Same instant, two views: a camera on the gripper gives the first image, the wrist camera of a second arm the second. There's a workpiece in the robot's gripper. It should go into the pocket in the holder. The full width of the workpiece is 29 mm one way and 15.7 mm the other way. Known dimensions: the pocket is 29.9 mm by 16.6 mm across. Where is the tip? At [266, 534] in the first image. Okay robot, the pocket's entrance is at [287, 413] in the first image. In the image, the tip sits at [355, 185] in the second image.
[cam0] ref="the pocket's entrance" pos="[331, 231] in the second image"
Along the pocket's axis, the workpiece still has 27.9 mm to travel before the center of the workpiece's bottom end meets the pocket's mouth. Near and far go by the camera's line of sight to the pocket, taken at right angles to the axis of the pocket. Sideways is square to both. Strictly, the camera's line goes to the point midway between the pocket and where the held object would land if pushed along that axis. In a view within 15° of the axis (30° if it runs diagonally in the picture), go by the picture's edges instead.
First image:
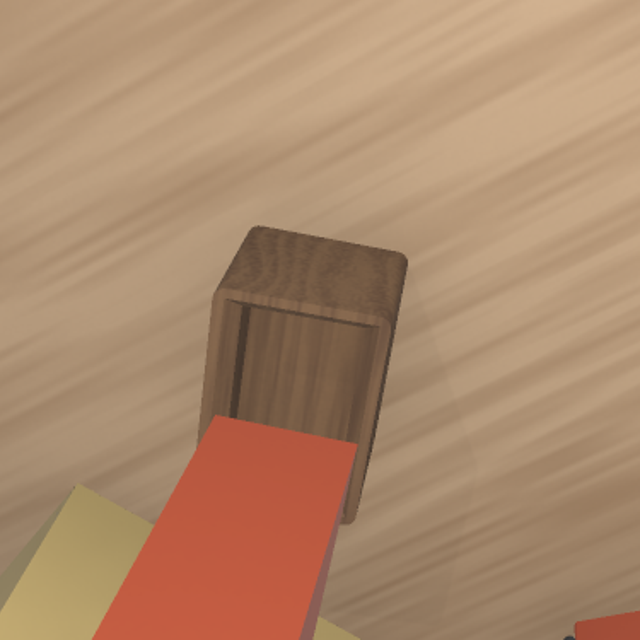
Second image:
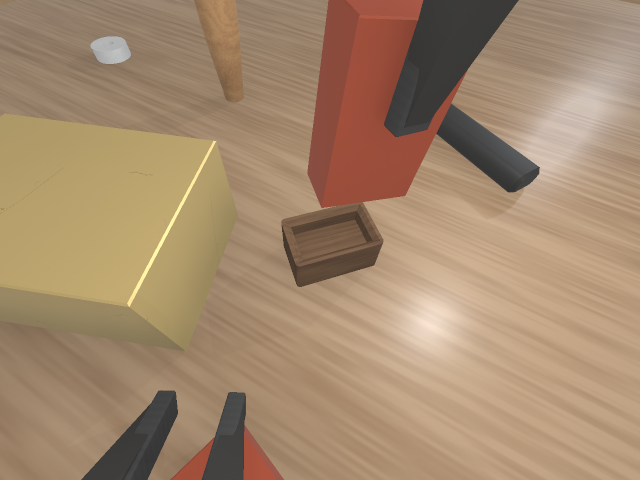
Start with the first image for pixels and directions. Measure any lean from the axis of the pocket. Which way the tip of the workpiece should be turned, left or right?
It should be turned to the left.

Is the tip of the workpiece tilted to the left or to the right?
The tip is tilted to the right.

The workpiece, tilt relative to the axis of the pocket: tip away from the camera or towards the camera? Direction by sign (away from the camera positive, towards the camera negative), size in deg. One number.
5

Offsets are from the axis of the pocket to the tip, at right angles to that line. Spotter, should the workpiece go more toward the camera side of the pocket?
No

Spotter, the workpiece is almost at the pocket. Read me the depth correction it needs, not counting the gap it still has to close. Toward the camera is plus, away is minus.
-5 mm

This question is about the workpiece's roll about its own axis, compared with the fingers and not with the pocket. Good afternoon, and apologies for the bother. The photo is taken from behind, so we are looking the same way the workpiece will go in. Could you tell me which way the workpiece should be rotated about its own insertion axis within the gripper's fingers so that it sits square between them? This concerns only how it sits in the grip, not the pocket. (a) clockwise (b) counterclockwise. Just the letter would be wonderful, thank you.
b

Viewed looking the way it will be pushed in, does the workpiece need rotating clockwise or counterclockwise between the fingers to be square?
counterclockwise

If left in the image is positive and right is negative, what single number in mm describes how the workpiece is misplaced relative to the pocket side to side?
-2 mm

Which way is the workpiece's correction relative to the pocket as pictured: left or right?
Left

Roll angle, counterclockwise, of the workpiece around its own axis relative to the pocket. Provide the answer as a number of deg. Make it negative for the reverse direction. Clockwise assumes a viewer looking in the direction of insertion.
-2

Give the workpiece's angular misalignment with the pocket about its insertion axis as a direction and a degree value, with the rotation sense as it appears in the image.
clockwise 2 deg
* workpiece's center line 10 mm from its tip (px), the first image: [242, 595]
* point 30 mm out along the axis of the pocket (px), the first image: [227, 576]
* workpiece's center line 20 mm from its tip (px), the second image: [371, 131]
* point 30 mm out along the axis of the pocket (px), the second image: [338, 177]
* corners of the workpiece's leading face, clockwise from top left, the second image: [307, 174], [385, 165], [404, 196], [321, 208]
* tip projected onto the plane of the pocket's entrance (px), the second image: [346, 234]
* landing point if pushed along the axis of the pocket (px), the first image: [315, 388]

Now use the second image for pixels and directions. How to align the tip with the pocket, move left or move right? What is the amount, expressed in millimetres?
6 mm left
